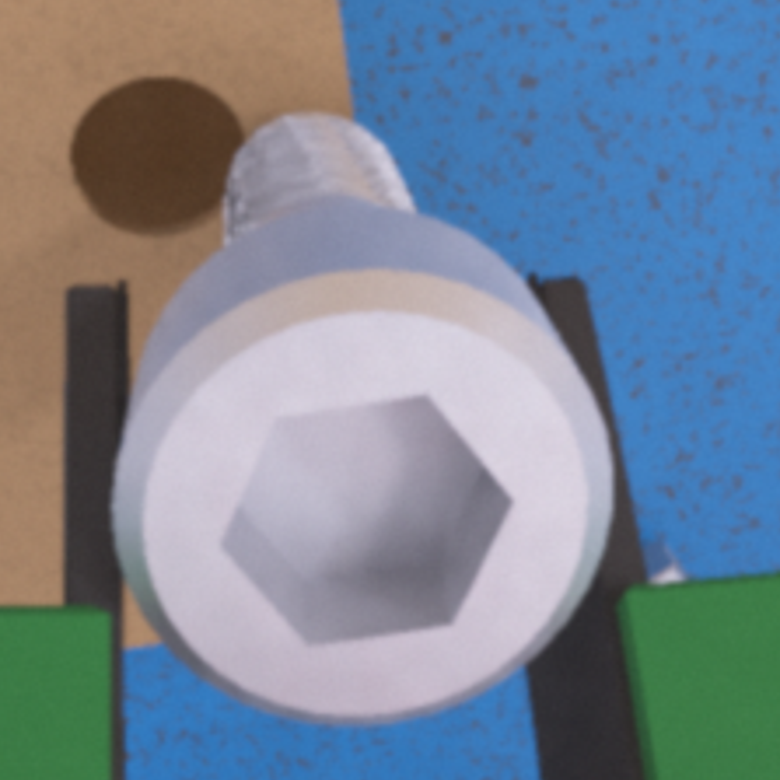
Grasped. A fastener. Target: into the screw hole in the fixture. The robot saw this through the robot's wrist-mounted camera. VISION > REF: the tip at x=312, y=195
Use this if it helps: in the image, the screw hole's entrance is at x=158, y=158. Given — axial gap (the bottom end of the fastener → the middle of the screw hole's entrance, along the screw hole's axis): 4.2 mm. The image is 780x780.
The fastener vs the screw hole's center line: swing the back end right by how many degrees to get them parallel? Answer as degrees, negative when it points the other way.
3
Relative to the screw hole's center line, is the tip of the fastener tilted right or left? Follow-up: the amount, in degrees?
Right, 3°
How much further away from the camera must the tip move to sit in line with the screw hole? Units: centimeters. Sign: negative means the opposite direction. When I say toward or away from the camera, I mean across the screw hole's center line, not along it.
-0.6
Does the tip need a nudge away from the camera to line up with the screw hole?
No
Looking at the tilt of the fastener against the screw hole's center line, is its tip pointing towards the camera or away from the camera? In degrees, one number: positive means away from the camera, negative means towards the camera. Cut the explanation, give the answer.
15
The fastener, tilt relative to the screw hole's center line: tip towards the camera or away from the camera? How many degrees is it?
Away, 15°
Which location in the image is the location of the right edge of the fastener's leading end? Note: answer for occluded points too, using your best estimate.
x=391, y=181
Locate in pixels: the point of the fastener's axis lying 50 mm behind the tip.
x=335, y=328
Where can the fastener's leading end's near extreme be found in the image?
x=299, y=118
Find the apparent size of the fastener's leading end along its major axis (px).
160 px
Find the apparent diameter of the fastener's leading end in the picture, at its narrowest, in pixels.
155 px
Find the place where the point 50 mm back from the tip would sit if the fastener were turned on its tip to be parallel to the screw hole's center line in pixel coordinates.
x=381, y=456
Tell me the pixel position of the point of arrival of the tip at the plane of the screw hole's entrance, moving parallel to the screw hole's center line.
x=308, y=179
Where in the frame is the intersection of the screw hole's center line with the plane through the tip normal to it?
x=160, y=174
